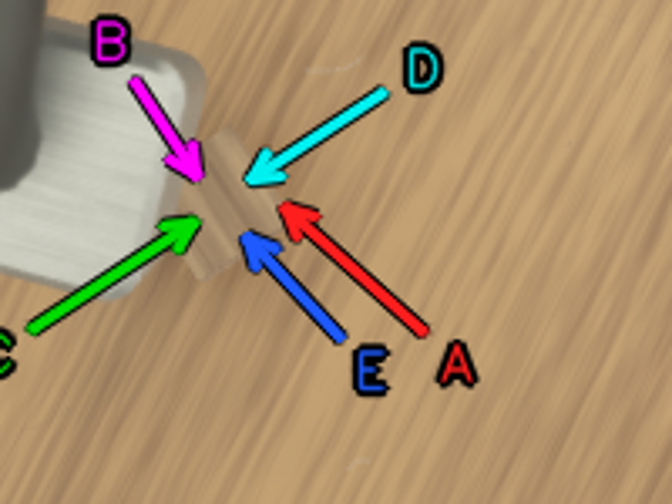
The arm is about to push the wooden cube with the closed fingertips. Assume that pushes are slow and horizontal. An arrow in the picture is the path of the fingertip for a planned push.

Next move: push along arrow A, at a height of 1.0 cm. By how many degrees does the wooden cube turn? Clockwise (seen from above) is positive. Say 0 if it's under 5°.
-28
